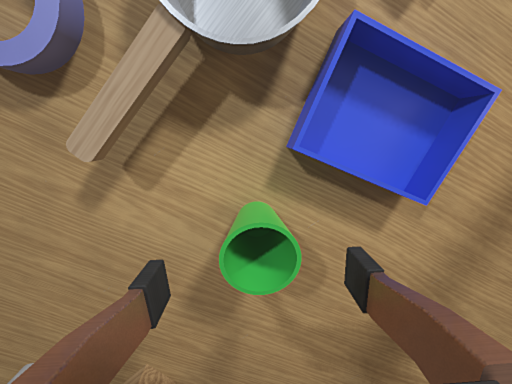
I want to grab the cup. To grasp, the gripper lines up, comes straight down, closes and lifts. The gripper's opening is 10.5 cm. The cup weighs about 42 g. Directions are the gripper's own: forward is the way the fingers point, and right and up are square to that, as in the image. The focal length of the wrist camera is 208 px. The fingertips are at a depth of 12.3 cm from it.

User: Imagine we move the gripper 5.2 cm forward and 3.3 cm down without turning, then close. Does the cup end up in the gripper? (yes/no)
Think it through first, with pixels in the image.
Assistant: Open fingertips: (196, 270) and (316, 261)
Their height above the table: 5.4 cm
Way in: clear.
The fingers overlap it by 2.2 cm from their tips.
Width at the pads: 5.8 cm
Once gripped, the pads press on it about 20° from head-on.
Weight: about 42 g
Center of mass: (258, 235), 2.1 cm horizontally from the middle of where it's gripped
The pads can hold that.
Answer: yes
